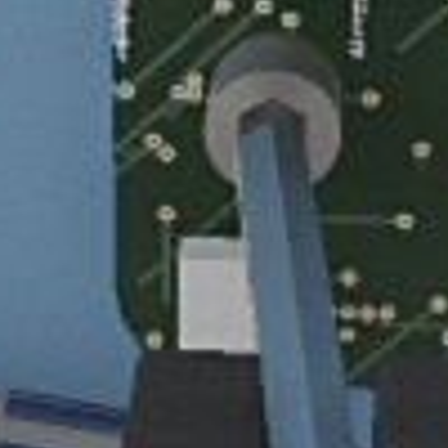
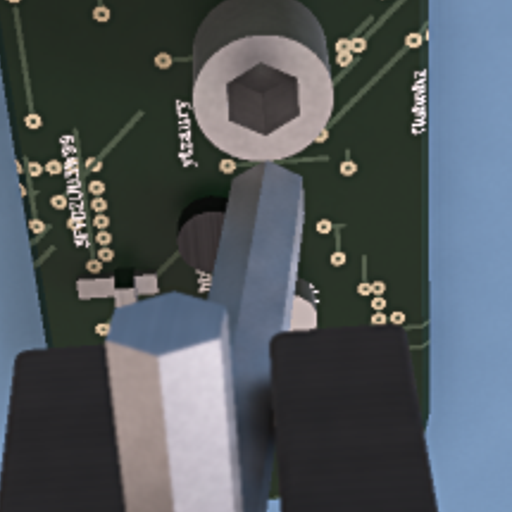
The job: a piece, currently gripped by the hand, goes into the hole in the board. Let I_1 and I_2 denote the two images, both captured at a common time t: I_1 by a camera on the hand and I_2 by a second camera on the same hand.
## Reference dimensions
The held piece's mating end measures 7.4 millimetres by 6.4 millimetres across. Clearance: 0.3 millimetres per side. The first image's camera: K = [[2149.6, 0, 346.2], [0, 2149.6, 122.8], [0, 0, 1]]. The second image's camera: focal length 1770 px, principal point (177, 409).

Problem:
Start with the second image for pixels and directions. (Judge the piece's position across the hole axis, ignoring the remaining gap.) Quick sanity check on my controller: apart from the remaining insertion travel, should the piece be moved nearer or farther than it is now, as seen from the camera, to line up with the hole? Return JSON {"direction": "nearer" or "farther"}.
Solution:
{"direction": "nearer"}
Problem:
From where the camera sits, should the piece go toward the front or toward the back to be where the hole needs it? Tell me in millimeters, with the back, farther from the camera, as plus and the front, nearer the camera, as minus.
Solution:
-3 mm
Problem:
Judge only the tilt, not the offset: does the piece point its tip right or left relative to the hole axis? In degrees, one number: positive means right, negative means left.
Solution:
6.1
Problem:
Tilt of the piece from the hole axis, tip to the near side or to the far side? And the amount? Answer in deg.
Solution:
5.5° to the far side
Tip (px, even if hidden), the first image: (269, 153)
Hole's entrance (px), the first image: (272, 133)
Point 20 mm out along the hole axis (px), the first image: (264, 222)
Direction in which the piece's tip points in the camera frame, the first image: [-0.10, -0.49, 0.87]
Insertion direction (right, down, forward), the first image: [0.01, -0.40, 0.91]
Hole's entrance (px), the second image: (263, 99)
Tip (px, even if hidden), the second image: (269, 194)
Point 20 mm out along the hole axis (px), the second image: (271, 205)
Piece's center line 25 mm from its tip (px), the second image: (246, 327)
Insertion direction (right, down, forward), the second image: [0.00, -0.61, 0.79]
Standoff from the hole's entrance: 12 mm
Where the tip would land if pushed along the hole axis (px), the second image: (263, 130)
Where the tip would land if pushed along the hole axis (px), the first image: (274, 102)
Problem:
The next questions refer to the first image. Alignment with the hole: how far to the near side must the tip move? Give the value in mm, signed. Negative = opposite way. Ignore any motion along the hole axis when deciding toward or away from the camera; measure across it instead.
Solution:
-3
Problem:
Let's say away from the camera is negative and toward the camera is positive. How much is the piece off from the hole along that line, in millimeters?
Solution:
+3 mm
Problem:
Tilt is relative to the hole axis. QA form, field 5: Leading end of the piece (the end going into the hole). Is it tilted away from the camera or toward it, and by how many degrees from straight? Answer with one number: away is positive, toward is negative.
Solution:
-5.1°
